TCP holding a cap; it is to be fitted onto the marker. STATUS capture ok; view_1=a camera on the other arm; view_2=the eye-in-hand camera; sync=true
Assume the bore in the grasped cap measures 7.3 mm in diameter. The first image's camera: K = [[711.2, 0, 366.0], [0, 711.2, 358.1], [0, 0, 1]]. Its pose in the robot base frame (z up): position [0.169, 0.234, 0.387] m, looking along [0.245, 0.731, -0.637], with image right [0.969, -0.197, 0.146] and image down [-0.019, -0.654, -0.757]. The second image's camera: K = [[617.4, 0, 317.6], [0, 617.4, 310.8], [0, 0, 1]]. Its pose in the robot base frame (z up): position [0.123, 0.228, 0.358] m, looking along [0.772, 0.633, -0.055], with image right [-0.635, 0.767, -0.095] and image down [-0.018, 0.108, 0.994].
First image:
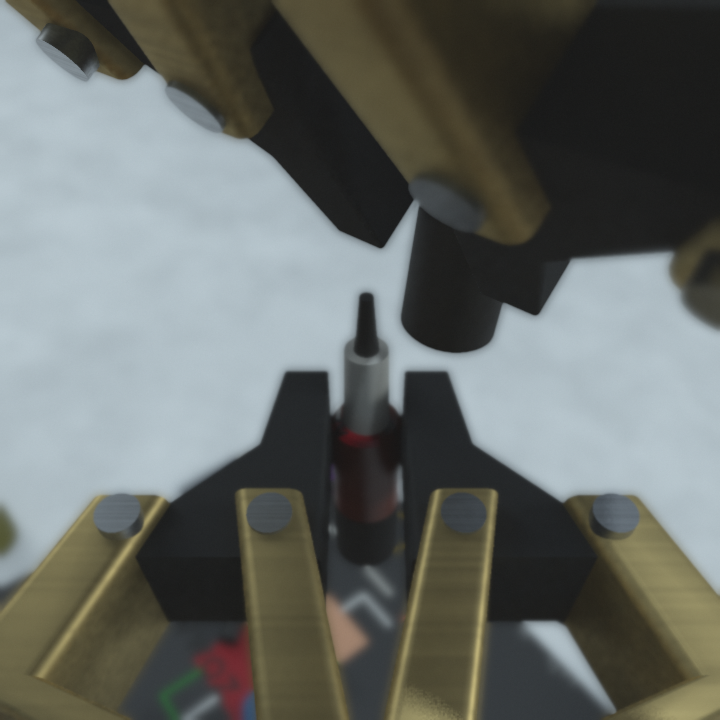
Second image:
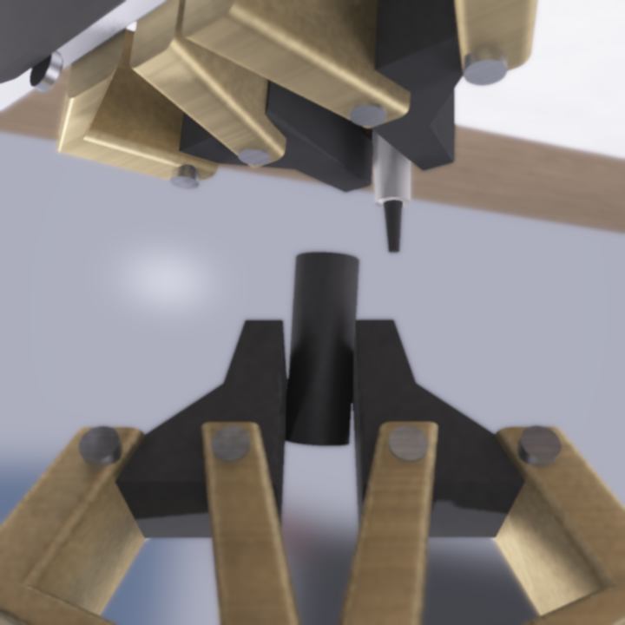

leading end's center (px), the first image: (447, 325)
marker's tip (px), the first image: (366, 296)
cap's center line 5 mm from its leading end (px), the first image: (455, 285)
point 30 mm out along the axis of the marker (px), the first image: (366, 2)
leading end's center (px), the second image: (327, 256)
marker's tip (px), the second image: (394, 251)
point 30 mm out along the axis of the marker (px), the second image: (398, 451)
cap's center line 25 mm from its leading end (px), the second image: (318, 420)
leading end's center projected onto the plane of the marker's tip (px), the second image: (327, 252)
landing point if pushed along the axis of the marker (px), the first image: (446, 329)
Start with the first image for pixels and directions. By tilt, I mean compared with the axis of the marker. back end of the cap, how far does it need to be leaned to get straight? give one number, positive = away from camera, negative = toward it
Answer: -2°
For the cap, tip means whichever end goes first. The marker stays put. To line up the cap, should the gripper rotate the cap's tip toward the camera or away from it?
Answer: Rotate the tip 2° away from the camera.
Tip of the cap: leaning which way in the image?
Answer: Left
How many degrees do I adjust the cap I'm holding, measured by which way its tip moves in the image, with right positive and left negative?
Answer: 6°
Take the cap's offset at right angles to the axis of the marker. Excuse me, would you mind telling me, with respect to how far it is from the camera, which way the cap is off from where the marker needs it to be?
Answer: Too near the camera
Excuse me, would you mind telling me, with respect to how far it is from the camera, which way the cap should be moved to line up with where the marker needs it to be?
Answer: Farther from the camera
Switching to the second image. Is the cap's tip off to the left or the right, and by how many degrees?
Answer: The right, 4°
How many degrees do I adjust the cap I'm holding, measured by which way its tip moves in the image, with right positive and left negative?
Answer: -4°
